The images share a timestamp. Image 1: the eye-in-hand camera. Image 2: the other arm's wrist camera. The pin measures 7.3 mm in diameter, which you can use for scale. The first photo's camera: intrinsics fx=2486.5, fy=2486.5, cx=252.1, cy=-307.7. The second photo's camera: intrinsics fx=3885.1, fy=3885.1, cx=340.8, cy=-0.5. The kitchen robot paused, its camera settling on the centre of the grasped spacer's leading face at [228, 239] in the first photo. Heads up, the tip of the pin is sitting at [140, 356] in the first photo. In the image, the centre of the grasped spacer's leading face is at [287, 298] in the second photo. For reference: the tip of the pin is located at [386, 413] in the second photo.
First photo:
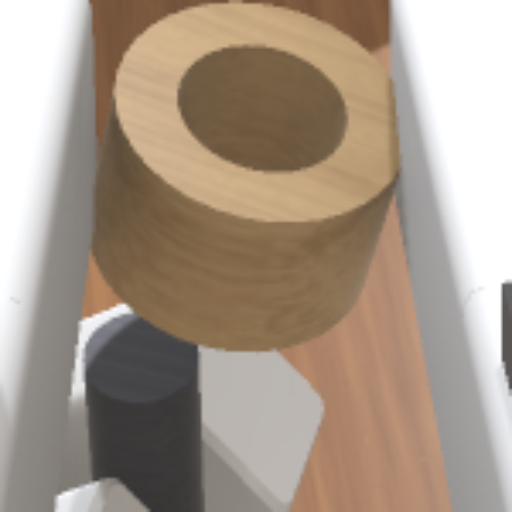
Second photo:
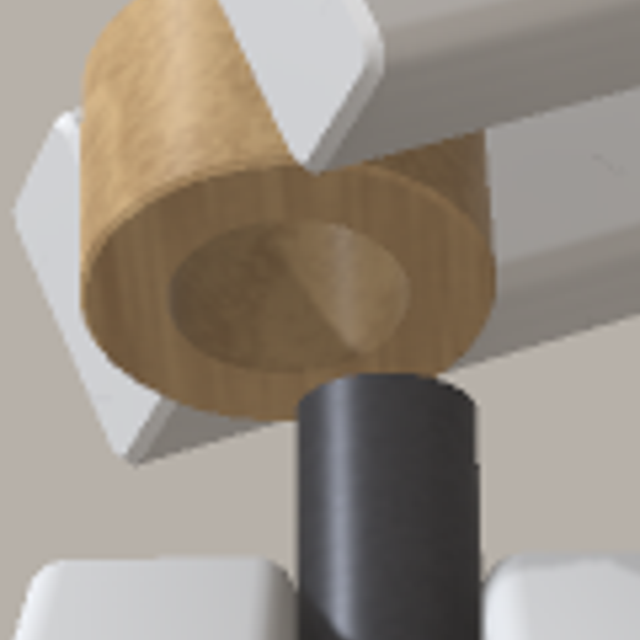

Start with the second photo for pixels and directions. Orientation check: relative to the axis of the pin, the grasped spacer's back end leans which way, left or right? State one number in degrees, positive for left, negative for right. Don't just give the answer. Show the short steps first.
Leading end at [287, 298]
10 mm back along its center line: [282, 121]
If it were straight, that would be at [287, 95]
The difference has a component of 5.8 px left
At about 22.76 px/mm, that's 5.8 / 22.76 = 0.3 mm
Its back end leans asin(0.3 / 10) = 2° that way, so its leading end points right
=> 2
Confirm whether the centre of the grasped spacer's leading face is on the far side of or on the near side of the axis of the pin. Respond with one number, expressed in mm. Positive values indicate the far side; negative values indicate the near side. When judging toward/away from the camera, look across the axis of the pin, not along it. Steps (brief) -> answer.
The second photo: leading end at [287, 298], pin at [386, 413]
The first photo: leading end at [228, 239], pin at [140, 356]
Let g be the gap along the axis, d the offset away from the second photo's camera, and s the offset to the right in the second photo
s ≈ -4.0 mm
In the second photo it looks 4.9 mm out along the axis: 0.9 g - 0.44 d - 0.01 s = 4.9
In the first photo it looks 5.8 mm across the axis (right is positive): 0.93 d - 0.36 s = 5.8
Solving: g = 7.7 mm, d = 4.7 mm
=> 4.7
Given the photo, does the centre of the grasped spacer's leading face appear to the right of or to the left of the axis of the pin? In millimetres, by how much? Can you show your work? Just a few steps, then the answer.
Leading end at [287, 298], pin at [386, 413]
Gap along the axis ≈ 7.7 mm
Pushed straight on, it lands at [288, 464]
Its miss has a component of 98.2 px left
Scale that way ≈ 24.51 px/mm
Offset = 98.2 / 24.51 = 4.0 mm
=> left, 4.0 mm
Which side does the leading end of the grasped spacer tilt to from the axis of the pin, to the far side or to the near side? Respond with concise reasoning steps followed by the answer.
Leading end at [287, 298]
10 mm back along its center line: [282, 121]
If it were straight, that would be at [287, 95]
The difference has a component of 22.4 px to the far side
At about 11.61 px/mm, that's 22.4 / 11.61 = 1.9 mm
Its back end leans asin(1.9 / 10) = 11° that way, so its leading end points to the near side
=> near side
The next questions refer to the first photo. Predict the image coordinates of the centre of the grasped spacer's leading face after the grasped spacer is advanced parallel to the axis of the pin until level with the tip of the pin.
[230, 324]
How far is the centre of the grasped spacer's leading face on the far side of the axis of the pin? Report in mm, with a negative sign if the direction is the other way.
2.2
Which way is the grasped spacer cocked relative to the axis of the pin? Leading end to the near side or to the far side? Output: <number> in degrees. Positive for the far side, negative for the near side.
2
